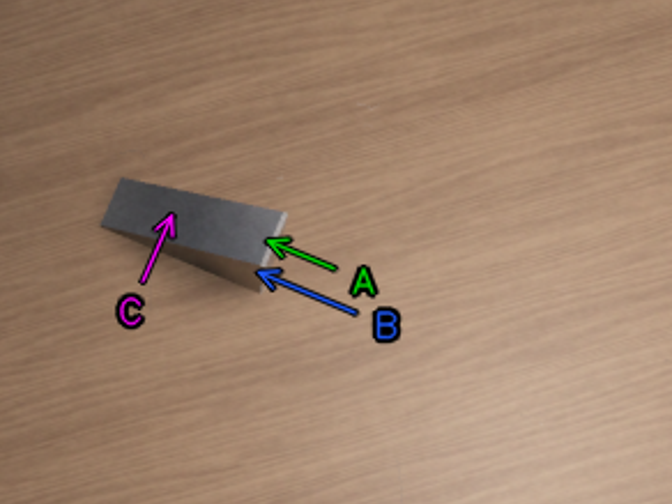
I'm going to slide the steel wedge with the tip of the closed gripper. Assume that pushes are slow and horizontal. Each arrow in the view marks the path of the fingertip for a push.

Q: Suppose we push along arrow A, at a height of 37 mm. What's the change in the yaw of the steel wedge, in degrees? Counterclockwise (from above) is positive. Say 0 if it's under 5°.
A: 0
